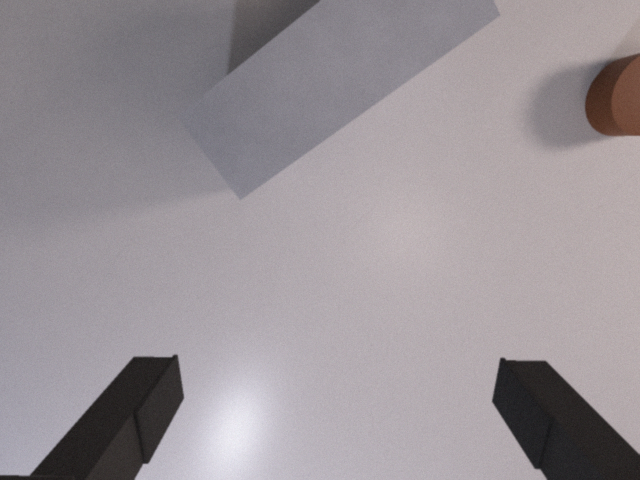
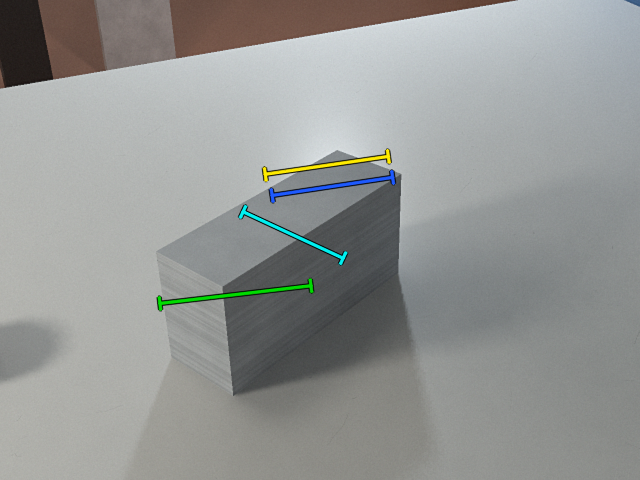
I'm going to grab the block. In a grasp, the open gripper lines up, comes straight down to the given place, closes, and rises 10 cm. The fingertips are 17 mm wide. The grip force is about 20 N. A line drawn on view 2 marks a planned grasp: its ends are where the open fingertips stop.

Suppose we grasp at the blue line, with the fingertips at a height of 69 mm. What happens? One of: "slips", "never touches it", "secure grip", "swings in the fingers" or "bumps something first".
slips
